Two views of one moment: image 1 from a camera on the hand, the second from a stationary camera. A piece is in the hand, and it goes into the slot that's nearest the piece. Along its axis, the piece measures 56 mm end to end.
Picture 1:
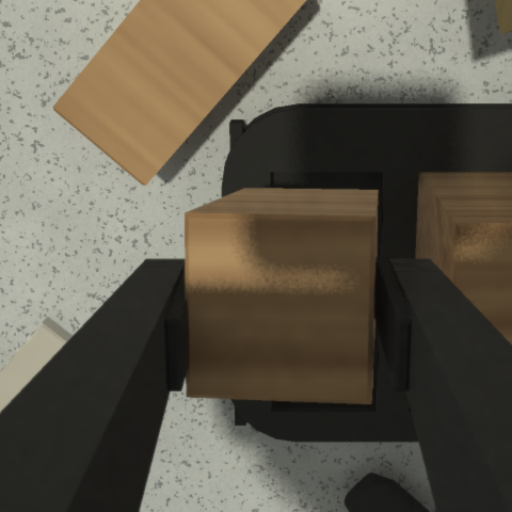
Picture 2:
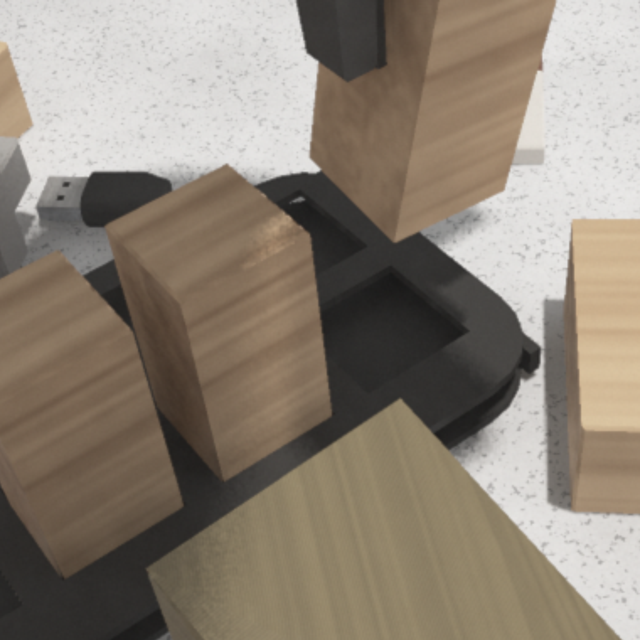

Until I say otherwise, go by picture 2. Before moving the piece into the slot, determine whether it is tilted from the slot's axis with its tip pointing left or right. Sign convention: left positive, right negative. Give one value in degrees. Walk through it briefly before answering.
Tip at (405, 176)
30 mm back along its center line: (431, 38)
If it were straight, that would be at (399, 32)
The difference has a component of 31.0 px right
At about 6.13 px/mm, that's 31.0 / 6.13 = 5.1 mm
Its back end leans asin(5.1 / 30) = 10° that way, so its tip points left
Answer: 10

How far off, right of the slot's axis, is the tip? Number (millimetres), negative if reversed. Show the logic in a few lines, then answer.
Tip at (405, 176), slot at (379, 326)
Gap along the axis ≈ 39.7 mm
Pushed straight in, it lands at (411, 327)
Its miss has a component of 31.8 px right
Scale that way ≈ 4.8 px/mm
Offset = 31.8 / 4.8 = 6.6 mm
Answer: 6.6

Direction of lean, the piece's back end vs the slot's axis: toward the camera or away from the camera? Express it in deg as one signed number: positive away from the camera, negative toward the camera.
-3

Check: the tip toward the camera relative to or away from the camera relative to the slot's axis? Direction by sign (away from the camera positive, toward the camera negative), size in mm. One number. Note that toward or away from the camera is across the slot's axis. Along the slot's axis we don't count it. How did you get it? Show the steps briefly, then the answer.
Picture 2: tip at (405, 176), slot at (379, 326)
Picture 1: tip at (310, 254), slot at (326, 227)
Let g be the gap along the axis, d the offset away from picture 2's camera, and s the offset to the right in picture 2
s ≈ 6.6 mm
In picture 2 it looks 27.0 mm out along the axis: 0.7 g + 0.71 d - 0.01 s = 27.0
In picture 1 it looks -3.9 mm across the axis (right is positive): -0.71 d - 0.7 s = -3.9
Solving: g = 39.7 mm, d = -1.0 mm
Answer: -1.0

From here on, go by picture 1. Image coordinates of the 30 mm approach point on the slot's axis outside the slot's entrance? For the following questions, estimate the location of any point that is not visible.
(332, 263)

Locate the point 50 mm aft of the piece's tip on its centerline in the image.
(282, 301)

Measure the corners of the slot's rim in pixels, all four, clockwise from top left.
(270, 172), (384, 172), (380, 280), (270, 280)

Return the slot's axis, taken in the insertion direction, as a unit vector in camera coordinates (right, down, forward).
[0.00, -0.28, 0.96]

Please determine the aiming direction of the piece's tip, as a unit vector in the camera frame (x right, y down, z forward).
[0.10, -0.13, 0.99]

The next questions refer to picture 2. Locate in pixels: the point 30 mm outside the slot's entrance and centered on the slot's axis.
(372, 216)

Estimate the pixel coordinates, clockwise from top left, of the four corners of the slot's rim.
(291, 321), (390, 264), (470, 331), (367, 393)

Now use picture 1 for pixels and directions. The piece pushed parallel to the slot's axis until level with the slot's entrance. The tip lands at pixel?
(306, 208)
